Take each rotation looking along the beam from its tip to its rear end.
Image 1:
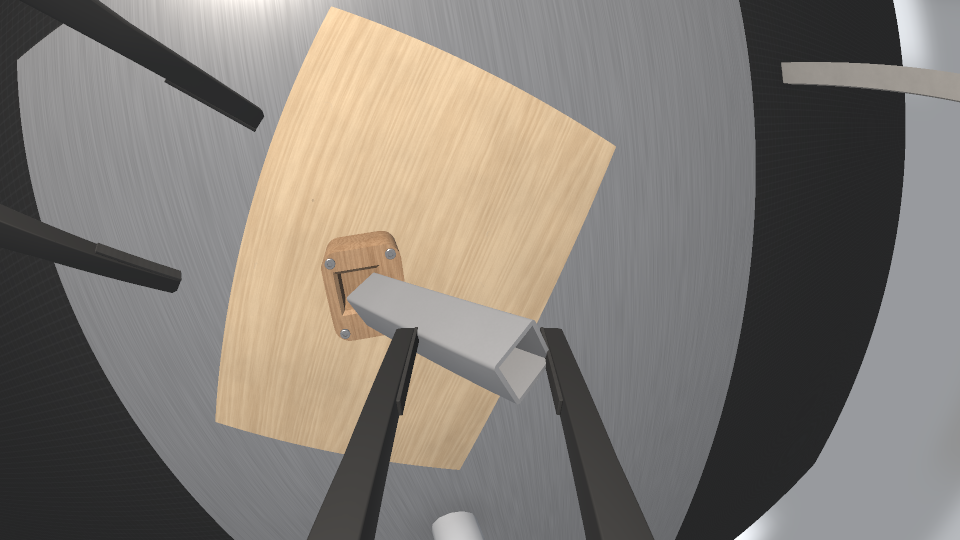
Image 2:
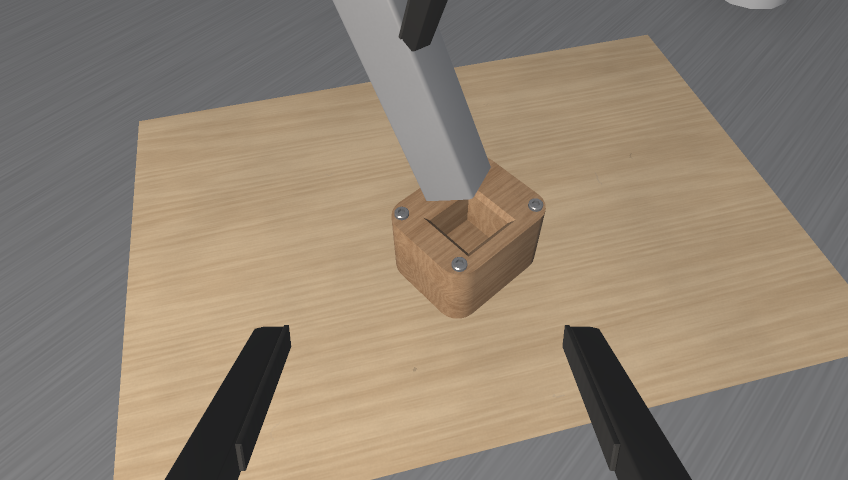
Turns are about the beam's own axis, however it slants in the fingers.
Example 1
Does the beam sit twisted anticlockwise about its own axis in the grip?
no

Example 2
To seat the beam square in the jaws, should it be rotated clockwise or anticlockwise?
anticlockwise
